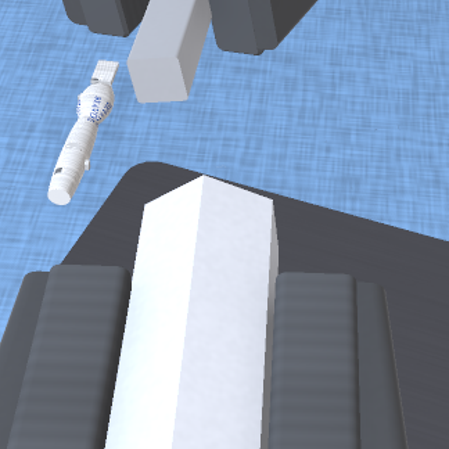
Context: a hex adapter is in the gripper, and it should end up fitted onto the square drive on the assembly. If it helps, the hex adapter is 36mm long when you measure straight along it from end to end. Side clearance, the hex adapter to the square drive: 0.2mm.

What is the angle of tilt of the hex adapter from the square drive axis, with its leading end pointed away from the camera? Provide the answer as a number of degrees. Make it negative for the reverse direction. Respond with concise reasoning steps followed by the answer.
If it were straight, the hex adapter would be seen about 44° from end-on
It's seen about 46° from end-on
Its back end leans 46 - 44 = 2° farther from the camera, so its leading end points closer to the camera
So: -2
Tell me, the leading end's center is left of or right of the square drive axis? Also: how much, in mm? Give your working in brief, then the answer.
Leading end at (213, 226), square drive at (157, 80)
Gap along the axis ≈ 27.6 mm
Pushed straight on, it lands at (250, 64)
Its miss has a component of 85.5 px right
Scale that way ≈ 8.53 px/mm
Offset = 85.5 / 8.53 = 10.0 mm
So: 10.0 mm right
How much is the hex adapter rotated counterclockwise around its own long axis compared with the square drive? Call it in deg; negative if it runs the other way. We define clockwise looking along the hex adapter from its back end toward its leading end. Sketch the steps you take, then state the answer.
Across its leading end, its midline runs from (151, 228) to (275, 223)
Matched to the square drive, that would run from (152, 231) to (275, 220)
So it's rolled about 4° clockwise
So: -4
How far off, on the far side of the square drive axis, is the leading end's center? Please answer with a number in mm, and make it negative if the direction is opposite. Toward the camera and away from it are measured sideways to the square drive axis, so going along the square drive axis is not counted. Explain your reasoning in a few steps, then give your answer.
Leading end at (213, 226), square drive at (157, 80)
Gap along the axis ≈ 27.6 mm
Pushed straight on, it lands at (250, 64)
Its miss has a component of 41.7 px closer to the camera
Scale that way ≈ 6.83 px/mm
Offset = 41.7 / 6.83 = 6.1 mm
So: -6.1
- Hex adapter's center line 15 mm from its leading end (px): (200, 347)
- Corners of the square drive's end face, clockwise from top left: (125, 59), (177, 56), (188, 100), (138, 103)
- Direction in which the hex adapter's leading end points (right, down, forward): [0.04, -0.69, 0.72]
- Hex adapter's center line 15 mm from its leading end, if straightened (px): (186, 342)
